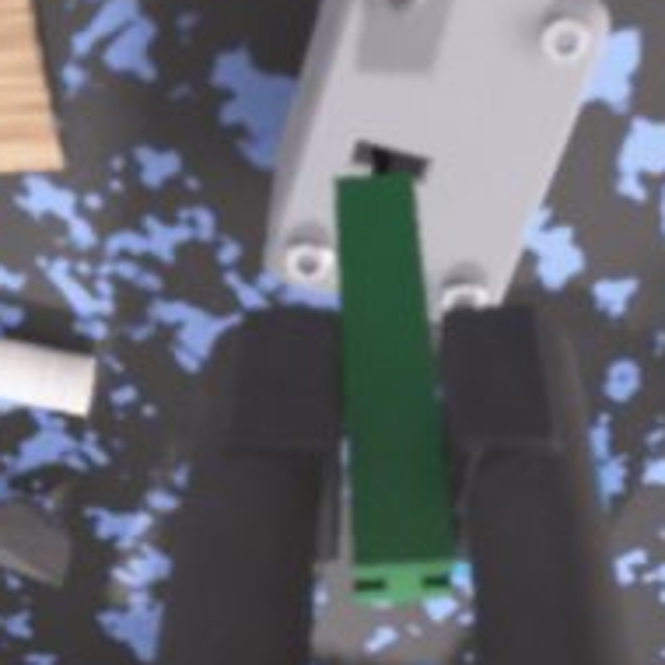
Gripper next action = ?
Swing the gripped object's tail end 2 degrees left and 21 degrees toward the camera, pivoting on its tip. Turn it 18 degrees clockwise, as seen from its tail end. Move the gripped object 1.1 mm right and 3.6 mm away from the camera. Then push it straight in.
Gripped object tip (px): [373, 200]
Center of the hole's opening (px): [381, 182]
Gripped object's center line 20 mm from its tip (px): [384, 342]
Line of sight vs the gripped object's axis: 49 degrees
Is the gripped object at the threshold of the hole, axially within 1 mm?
No
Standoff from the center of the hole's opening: 11.4 mm
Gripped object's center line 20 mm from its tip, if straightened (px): [375, 294]
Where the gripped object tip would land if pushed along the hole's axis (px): [372, 157]
